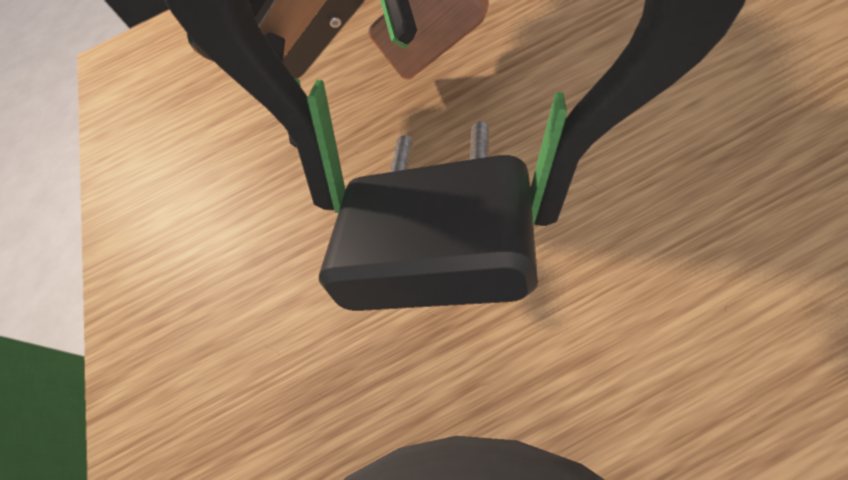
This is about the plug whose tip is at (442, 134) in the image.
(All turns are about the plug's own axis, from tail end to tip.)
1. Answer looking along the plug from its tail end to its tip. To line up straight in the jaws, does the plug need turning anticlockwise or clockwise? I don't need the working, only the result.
Clockwise
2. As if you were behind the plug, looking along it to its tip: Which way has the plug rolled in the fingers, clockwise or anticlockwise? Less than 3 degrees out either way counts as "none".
Anticlockwise
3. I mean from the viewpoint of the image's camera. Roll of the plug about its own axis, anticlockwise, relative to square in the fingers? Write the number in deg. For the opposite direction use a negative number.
15.8
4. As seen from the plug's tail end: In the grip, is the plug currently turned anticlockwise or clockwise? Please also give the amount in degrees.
15.8 degrees anticlockwise
